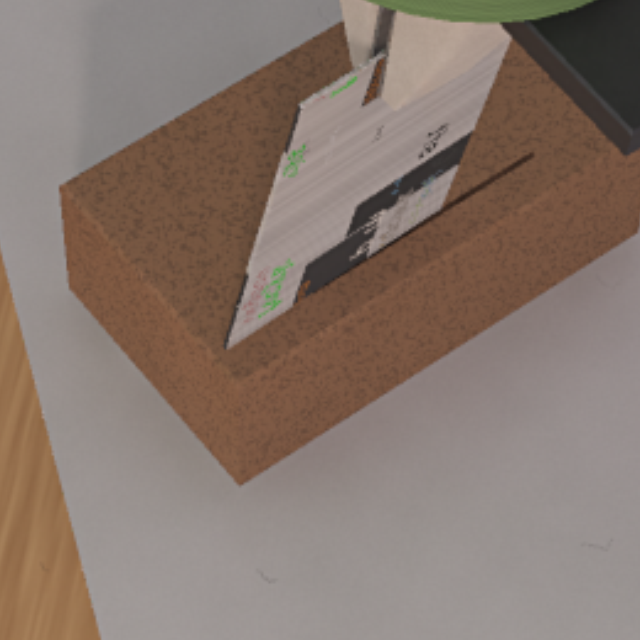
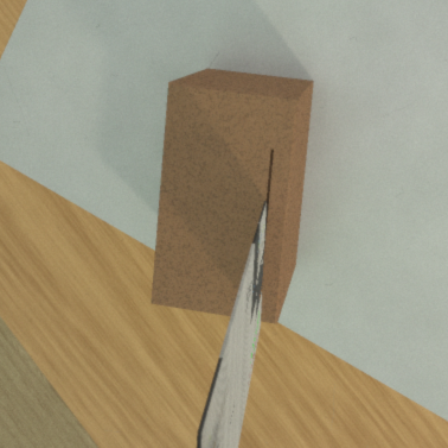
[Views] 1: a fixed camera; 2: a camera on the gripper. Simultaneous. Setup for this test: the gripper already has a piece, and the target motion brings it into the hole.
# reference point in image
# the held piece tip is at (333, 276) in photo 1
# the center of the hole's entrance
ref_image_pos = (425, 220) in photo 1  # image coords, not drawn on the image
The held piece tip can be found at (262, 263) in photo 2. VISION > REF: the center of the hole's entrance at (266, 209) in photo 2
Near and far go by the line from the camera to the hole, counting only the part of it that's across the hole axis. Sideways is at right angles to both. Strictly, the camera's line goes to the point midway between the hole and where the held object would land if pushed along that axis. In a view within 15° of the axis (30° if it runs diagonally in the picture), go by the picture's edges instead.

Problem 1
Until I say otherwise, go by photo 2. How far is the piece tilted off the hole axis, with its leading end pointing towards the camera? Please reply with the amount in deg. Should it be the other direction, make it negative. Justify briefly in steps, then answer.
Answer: Leading end at (262, 263)
50 mm back along its center line: (236, 381)
If it were straight, that would be at (204, 390)
The difference has a component of 19.3 px nearer to the camera
At about 3.19 px/mm, that's 19.3 / 3.19 = 6.1 mm
Its tail end leans asin(6.1 / 50) = 7° that way, so its leading end points further from the camera
Final answer: -7

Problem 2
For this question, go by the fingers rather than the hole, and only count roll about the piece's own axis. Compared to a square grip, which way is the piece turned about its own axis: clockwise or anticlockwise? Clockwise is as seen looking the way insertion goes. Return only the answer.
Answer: anticlockwise

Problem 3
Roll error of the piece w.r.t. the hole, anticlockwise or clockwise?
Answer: anticlockwise

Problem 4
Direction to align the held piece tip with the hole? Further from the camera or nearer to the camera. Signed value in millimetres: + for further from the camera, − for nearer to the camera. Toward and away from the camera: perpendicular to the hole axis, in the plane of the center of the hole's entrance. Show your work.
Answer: Photo 2: leading end at (262, 263), hole at (266, 209)
Photo 1: leading end at (333, 276), hole at (425, 220)
Let g be the gap along the axis, d the offset away from photo 2's camera, and s the offset to the right in photo 2
s ≈ 8.7 mm
In photo 2 it looks 17.9 mm out along the axis: 0.57 g + 0.82 d - 0.04 s = 17.9
In photo 1 it looks -11.8 mm out along the axis: 0.59 g - 0.29 d - 0.75 s = -11.8
Solving: g = 1.5 mm, d = 21.2 mm
Final answer: -21.2

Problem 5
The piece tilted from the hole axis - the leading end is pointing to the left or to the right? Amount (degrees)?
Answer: left, 8°

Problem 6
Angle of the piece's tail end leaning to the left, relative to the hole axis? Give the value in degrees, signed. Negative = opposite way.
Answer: -8
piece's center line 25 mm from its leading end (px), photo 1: (357, 211)
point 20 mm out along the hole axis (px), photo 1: (429, 158)
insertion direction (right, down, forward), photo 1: [0.01, 0.55, 0.83]
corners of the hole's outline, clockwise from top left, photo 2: (270, 151), (273, 151), (262, 267), (260, 267)
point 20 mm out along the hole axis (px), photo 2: (249, 240)
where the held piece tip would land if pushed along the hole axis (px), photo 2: (263, 260)
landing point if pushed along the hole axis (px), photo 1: (333, 281)

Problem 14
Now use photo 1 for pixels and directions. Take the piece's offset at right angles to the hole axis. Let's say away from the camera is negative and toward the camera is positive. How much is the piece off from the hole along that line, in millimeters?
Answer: +15.4 mm

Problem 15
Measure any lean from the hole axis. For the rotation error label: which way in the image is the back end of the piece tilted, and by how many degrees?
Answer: Right, 9°

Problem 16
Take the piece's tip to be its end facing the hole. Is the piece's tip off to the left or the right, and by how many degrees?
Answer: The left, 9°
